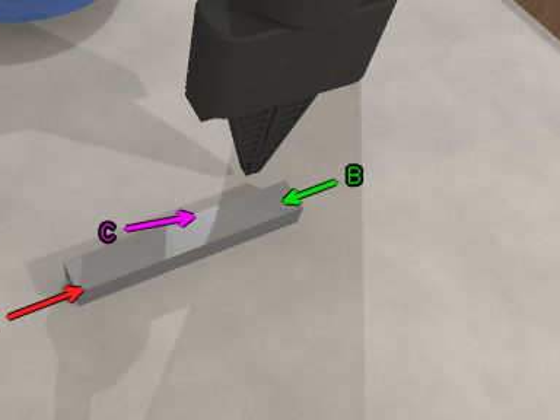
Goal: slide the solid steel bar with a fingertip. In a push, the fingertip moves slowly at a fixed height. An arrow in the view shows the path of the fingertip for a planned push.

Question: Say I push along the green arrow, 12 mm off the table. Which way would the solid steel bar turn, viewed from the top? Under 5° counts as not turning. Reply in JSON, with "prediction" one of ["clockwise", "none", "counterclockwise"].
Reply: {"prediction": "none"}

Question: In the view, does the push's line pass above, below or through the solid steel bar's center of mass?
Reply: Through it

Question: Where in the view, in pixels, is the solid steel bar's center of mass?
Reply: (186, 240)

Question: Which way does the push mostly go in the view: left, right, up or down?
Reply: left

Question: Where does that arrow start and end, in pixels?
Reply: From (334, 182) to (285, 200)
